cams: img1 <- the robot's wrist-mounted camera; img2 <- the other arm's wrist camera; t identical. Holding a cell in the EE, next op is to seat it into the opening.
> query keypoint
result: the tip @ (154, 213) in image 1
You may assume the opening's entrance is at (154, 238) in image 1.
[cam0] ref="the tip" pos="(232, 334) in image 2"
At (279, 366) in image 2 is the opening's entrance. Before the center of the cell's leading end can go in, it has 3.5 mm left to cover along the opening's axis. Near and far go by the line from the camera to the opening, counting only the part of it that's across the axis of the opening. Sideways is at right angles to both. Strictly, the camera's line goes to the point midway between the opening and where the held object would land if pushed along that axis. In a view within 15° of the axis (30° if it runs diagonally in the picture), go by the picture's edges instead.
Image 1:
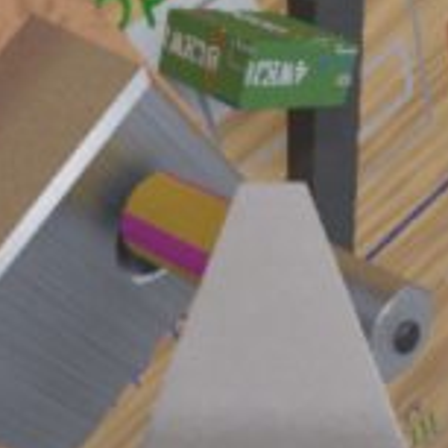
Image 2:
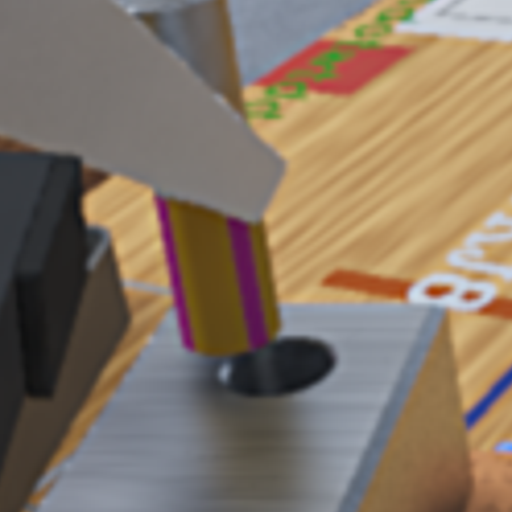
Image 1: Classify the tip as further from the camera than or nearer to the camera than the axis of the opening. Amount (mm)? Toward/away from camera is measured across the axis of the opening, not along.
nearer, 7 mm
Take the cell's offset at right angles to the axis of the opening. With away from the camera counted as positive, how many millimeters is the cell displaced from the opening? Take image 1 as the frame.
-7 mm
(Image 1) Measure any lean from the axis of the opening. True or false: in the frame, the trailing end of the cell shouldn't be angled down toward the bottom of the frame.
False
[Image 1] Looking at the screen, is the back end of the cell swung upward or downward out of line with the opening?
upward
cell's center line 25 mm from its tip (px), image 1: (267, 268)
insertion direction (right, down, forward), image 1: [-0.69, -0.38, 0.62]
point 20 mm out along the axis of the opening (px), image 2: (253, 238)
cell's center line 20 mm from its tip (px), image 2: (208, 202)
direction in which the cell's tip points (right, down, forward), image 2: [0.13, 0.91, 0.39]
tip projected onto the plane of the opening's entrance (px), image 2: (236, 355)
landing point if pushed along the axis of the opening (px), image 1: (141, 205)
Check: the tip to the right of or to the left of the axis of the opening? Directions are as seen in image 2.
left
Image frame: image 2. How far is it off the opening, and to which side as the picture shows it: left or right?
5 mm to the left
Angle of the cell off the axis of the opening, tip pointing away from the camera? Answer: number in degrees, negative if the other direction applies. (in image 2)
-3.6
